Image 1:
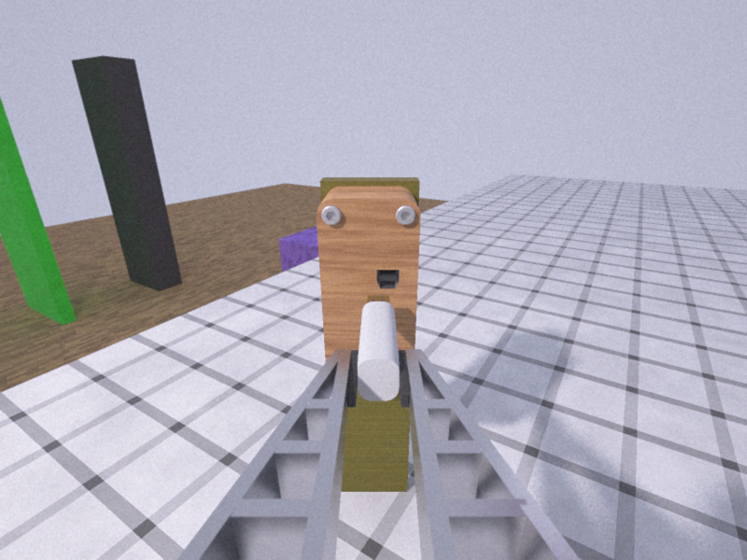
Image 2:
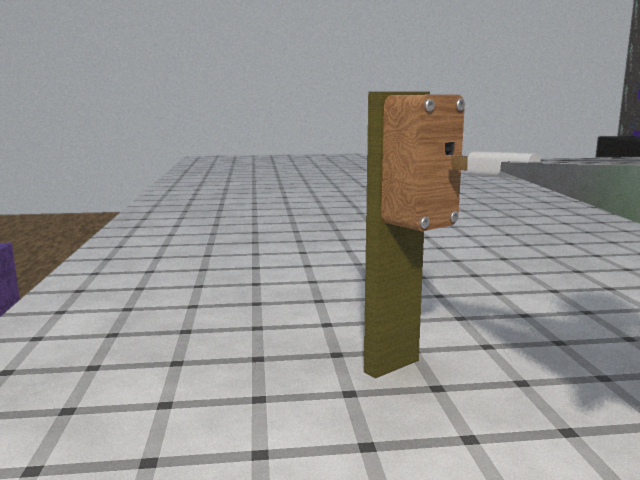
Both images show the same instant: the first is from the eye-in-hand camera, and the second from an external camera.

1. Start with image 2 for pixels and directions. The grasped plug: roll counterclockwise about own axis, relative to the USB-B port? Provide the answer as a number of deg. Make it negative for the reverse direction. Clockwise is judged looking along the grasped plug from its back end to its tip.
0

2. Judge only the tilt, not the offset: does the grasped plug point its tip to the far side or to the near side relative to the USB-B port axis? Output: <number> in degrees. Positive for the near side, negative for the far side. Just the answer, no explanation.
0

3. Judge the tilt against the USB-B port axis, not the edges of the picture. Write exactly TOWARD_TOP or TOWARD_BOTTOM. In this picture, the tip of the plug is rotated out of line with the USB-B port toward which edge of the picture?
TOWARD_BOTTOM

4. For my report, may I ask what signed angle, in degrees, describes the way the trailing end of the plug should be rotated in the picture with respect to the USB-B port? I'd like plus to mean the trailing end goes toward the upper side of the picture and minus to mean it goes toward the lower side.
-2°

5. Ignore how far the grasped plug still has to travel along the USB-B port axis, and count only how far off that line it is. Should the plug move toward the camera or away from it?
away

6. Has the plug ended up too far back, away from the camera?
No
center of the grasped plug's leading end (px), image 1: [378, 304]
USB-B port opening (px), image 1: [387, 279]
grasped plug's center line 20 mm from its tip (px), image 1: [378, 328]
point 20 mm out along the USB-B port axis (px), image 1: [389, 301]
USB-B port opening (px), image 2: [449, 148]
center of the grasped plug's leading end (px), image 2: [455, 162]
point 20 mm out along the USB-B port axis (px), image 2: [478, 151]
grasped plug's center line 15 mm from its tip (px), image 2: [477, 163]
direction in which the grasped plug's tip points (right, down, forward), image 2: [-0.62, -0.15, 0.77]
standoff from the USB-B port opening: 7.5 mm
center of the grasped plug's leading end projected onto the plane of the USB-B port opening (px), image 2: [445, 161]
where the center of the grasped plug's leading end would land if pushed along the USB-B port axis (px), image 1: [378, 295]
